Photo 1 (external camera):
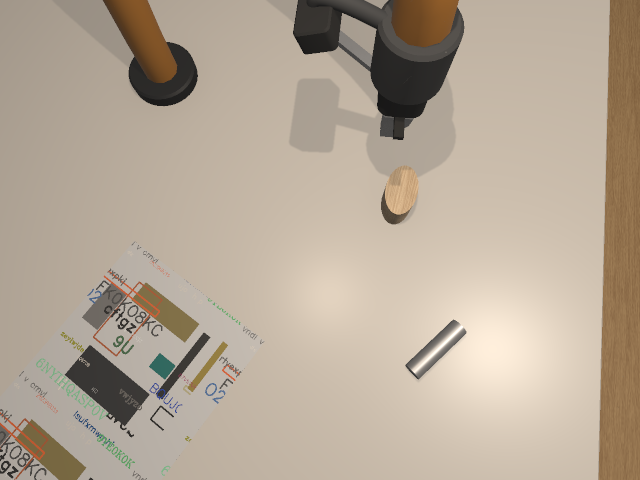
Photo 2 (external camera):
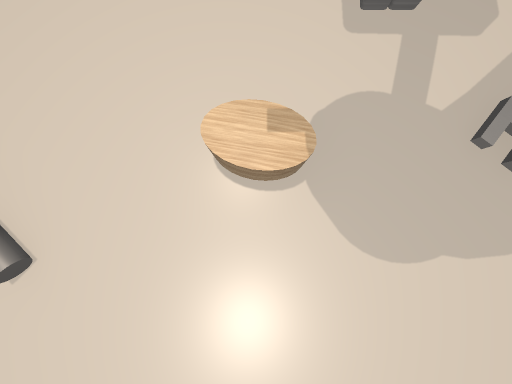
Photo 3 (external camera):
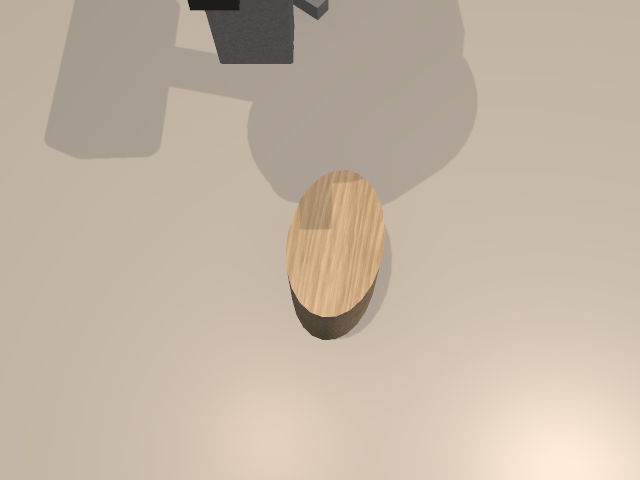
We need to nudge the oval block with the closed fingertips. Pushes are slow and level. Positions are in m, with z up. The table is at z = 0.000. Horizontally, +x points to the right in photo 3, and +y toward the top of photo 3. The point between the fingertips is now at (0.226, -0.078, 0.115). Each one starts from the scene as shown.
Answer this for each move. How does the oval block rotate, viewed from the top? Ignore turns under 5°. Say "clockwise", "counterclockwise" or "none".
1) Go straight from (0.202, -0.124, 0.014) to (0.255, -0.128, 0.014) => counterclockwise
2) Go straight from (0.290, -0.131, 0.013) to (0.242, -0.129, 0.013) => clockwise
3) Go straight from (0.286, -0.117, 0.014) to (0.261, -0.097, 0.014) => counterclockwise
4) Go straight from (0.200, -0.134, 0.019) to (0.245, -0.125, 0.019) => counterclockwise
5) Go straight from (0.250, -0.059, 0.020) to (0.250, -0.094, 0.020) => none
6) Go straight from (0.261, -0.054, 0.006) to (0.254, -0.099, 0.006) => none
